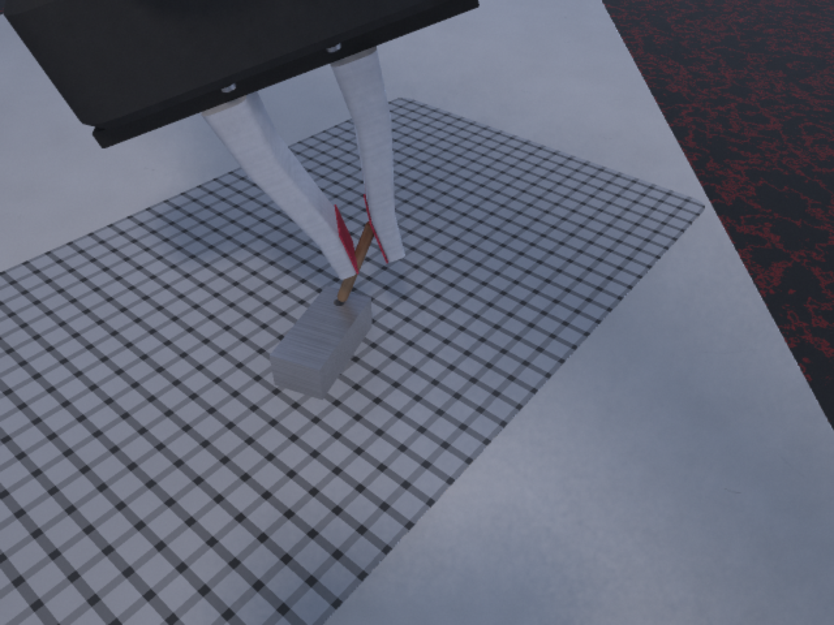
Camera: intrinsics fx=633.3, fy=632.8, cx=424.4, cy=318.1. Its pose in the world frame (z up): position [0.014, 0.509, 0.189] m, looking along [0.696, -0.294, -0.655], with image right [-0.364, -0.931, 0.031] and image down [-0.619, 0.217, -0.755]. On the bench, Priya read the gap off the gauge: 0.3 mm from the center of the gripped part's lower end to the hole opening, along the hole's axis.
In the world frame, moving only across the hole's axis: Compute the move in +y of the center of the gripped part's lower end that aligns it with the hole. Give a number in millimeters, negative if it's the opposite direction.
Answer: 0.9
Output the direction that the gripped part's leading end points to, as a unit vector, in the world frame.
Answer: [0.08, 0.35, -0.93]
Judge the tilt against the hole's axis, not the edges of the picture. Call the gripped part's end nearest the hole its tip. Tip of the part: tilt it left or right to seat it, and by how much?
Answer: Right by 21°
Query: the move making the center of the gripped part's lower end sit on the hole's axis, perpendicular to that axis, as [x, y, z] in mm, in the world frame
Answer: [-0.6, 0.9, 0.0]
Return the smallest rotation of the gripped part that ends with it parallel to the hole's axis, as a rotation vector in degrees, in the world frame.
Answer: [-20, 5, 0]
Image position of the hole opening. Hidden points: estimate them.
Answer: (339, 302)
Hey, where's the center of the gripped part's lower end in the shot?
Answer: (341, 300)
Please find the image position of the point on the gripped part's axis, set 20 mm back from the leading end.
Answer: (356, 263)
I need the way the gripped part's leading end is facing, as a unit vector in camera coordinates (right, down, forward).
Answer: [-0.38, 0.73, 0.56]
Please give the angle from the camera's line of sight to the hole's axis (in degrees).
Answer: 51 degrees
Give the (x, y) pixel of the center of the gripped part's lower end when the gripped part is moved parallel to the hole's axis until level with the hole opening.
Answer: (341, 301)
